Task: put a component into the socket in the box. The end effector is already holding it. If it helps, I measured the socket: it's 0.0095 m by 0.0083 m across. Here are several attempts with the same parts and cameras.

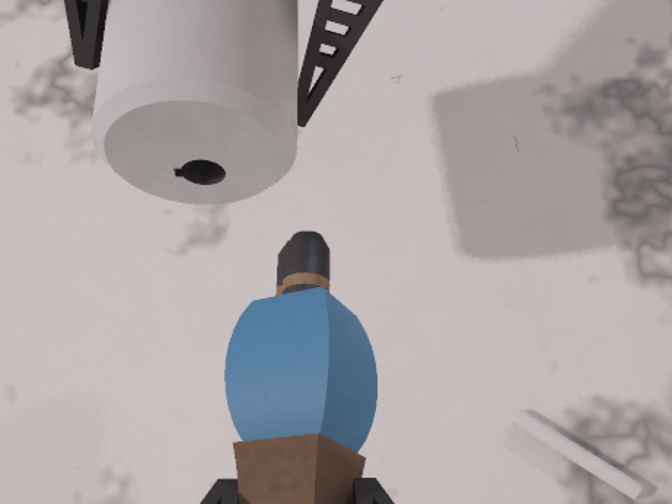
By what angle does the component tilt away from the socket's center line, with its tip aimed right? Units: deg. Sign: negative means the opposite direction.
1
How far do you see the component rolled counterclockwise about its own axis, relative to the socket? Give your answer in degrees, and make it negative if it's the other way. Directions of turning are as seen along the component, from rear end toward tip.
29
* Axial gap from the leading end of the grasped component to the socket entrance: 20.8 mm

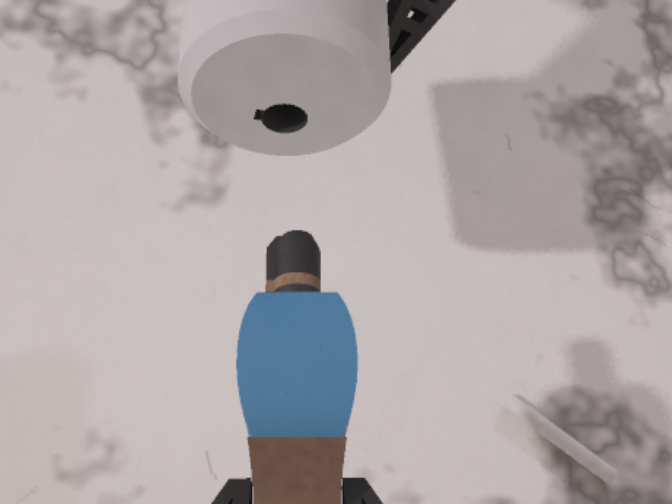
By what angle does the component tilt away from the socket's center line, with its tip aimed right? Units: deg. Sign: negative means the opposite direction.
0
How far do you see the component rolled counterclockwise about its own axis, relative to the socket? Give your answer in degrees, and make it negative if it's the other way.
13
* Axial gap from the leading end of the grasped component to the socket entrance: 26.1 mm

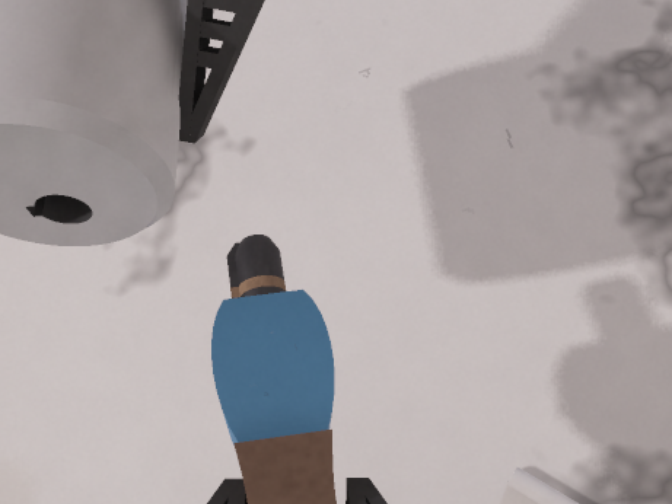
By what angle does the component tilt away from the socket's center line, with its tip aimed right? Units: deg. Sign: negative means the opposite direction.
-8
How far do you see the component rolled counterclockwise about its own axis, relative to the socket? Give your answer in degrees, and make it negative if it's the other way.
-7
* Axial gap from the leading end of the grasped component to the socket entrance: 0.8 mm

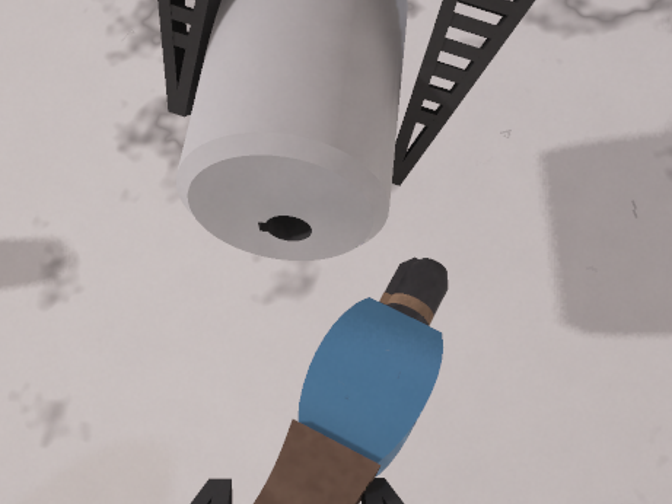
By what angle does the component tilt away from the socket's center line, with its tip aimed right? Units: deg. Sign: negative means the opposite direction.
21
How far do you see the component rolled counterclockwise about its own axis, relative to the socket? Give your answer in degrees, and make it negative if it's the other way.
-6
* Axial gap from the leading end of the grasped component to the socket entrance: 9.8 mm

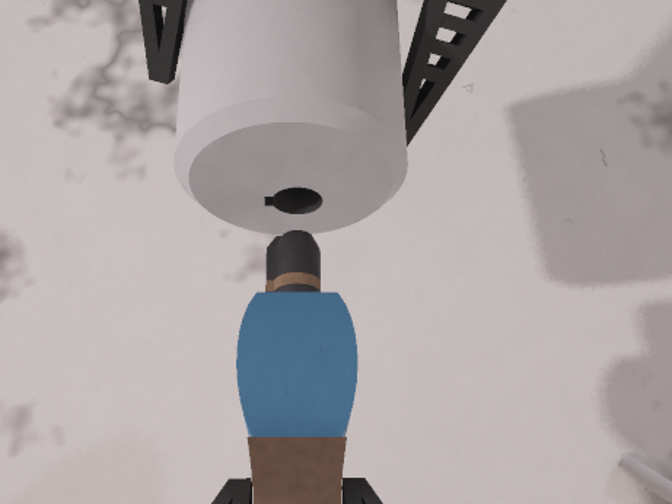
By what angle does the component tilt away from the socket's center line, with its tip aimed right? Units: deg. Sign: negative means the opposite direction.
0
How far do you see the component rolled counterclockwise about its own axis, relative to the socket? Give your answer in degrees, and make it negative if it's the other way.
0
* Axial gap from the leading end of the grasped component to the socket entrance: 6.7 mm
